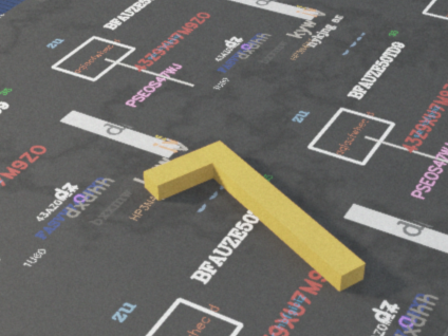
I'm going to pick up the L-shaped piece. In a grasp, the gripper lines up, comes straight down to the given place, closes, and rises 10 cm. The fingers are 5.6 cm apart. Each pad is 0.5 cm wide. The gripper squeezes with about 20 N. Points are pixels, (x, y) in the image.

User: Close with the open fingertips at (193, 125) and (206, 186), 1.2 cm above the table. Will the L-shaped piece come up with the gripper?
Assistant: No.
